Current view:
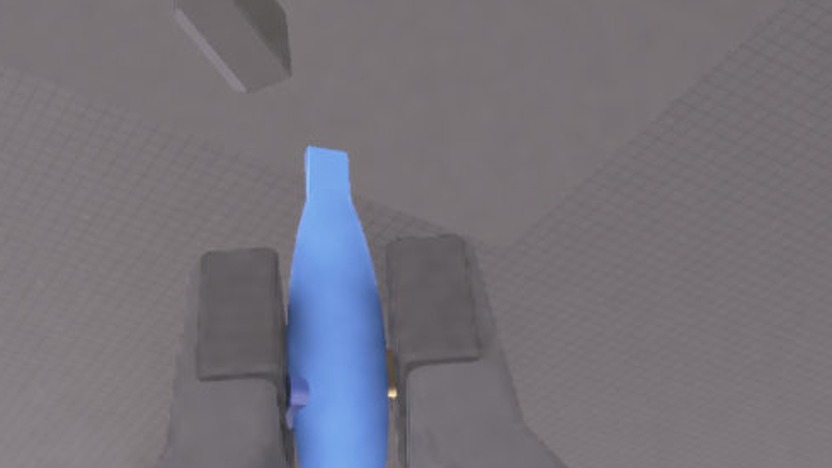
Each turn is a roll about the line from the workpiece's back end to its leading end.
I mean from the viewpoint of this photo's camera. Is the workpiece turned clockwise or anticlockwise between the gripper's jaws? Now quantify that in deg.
clockwise, 18.4°
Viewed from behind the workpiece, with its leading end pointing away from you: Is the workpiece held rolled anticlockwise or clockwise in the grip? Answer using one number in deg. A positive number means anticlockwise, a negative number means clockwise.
-18.4
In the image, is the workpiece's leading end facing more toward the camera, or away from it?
away
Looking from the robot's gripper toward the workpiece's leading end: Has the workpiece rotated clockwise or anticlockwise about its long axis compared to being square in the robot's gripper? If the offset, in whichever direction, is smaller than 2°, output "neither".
clockwise
